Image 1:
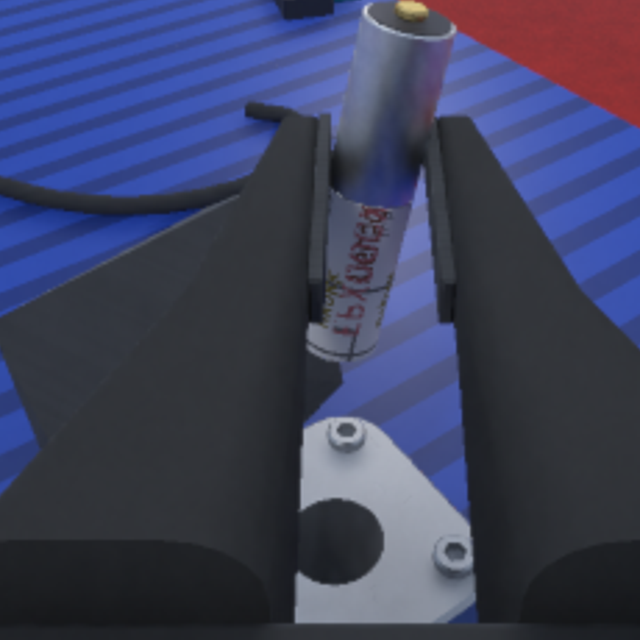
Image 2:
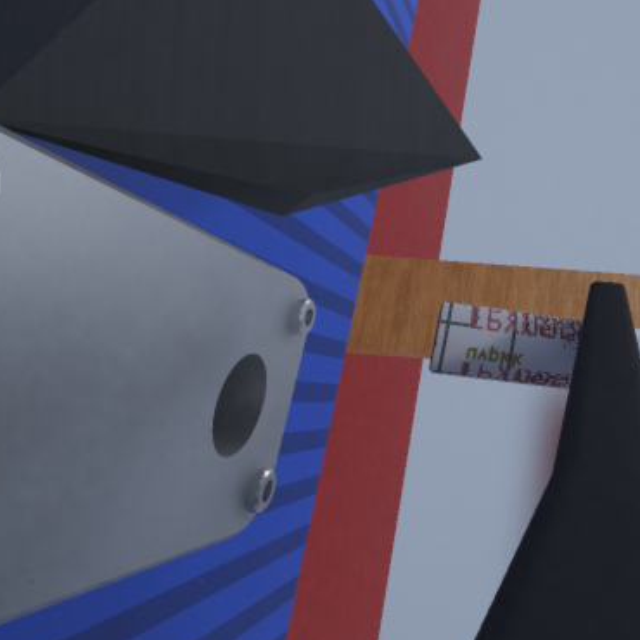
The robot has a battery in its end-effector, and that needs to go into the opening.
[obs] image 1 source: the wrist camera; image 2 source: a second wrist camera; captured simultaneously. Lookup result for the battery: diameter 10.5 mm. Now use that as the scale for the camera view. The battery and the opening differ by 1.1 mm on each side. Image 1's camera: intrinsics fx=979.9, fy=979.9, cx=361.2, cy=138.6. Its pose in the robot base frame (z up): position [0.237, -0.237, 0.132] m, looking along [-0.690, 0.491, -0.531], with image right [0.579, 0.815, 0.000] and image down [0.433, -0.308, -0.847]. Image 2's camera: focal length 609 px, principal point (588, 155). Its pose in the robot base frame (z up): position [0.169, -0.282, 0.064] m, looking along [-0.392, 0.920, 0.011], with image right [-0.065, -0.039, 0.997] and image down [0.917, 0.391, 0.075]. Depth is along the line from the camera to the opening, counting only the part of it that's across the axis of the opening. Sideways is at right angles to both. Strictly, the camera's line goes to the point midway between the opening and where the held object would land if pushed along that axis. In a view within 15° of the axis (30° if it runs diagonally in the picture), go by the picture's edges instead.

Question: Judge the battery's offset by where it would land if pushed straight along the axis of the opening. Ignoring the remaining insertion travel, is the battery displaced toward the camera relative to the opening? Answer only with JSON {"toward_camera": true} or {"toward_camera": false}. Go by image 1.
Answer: {"toward_camera": false}
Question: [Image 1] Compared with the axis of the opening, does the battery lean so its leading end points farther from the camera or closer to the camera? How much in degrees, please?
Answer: closer, 5 degrees
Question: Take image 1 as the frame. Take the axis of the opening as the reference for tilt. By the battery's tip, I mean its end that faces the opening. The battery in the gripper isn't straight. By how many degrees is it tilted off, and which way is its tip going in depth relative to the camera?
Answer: 5°, tip toward the camera
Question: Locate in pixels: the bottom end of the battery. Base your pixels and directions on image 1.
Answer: (336, 337)
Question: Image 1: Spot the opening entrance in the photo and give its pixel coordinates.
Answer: (335, 539)
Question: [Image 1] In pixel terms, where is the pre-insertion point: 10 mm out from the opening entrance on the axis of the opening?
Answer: (333, 488)
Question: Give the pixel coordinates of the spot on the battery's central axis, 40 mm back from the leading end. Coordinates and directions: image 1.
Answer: (402, 51)
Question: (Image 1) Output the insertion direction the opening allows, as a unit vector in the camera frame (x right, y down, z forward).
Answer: [0.00, 0.85, 0.53]
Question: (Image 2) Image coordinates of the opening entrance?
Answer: (241, 403)
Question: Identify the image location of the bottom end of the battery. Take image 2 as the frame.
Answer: (435, 336)
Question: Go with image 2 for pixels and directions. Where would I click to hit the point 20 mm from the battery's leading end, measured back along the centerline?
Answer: (563, 352)
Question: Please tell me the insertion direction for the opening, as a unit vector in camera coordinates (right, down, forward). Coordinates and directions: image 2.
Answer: [-1.00, -0.08, -0.01]
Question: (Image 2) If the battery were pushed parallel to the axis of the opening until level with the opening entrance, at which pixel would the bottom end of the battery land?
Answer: (288, 325)
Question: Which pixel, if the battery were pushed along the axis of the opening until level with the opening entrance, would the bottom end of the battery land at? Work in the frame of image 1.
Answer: (338, 453)
